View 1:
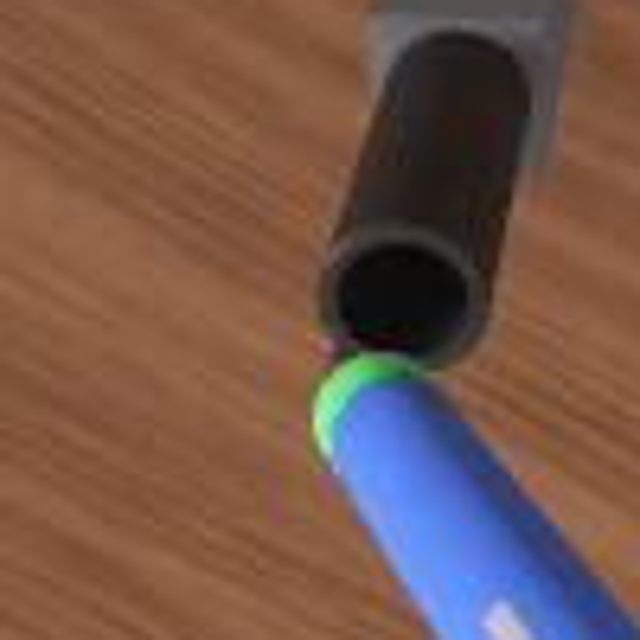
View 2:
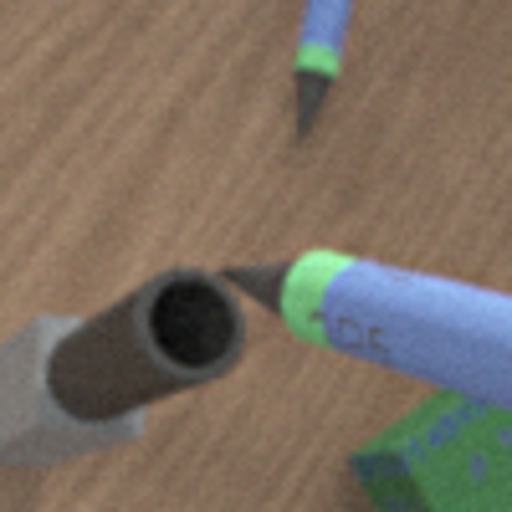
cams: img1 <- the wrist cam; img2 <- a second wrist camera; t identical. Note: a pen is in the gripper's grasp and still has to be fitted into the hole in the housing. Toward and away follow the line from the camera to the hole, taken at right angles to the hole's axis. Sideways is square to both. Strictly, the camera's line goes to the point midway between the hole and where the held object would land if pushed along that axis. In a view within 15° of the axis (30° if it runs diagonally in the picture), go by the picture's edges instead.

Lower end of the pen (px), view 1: [335, 354]
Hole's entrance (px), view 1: [403, 301]
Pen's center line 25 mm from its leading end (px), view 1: [401, 447]
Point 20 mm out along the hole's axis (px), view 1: [366, 438]
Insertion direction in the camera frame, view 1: [0.00, -0.34, 0.94]
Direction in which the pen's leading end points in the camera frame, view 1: [-0.34, -0.07, 0.94]
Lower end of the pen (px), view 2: [219, 272]
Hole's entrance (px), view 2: [192, 323]
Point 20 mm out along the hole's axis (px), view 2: [267, 285]
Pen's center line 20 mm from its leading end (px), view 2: [339, 303]
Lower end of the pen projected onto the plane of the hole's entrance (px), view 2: [191, 288]
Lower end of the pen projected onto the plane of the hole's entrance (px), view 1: [350, 302]
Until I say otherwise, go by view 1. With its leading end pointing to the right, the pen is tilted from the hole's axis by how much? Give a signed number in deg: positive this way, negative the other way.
-15
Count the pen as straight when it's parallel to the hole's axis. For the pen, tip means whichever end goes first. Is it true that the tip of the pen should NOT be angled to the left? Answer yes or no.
yes
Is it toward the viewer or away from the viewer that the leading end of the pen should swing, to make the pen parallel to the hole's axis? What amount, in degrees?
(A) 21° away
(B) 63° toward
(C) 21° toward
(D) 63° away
C
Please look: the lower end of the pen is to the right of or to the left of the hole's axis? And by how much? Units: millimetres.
4.1 mm left
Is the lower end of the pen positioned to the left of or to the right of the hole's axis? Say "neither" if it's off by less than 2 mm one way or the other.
Left
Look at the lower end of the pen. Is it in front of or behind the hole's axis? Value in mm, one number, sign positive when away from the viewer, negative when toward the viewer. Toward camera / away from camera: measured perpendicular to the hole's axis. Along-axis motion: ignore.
1.3
